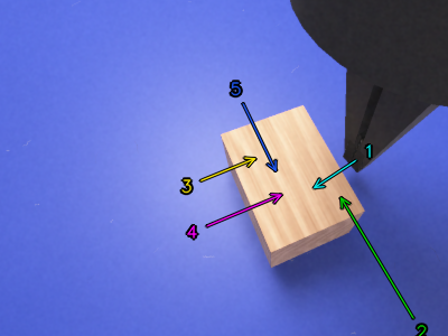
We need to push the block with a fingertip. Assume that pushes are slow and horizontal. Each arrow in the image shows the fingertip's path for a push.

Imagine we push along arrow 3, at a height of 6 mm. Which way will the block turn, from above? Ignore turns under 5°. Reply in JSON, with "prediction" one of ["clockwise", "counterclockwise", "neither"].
{"prediction": "clockwise"}
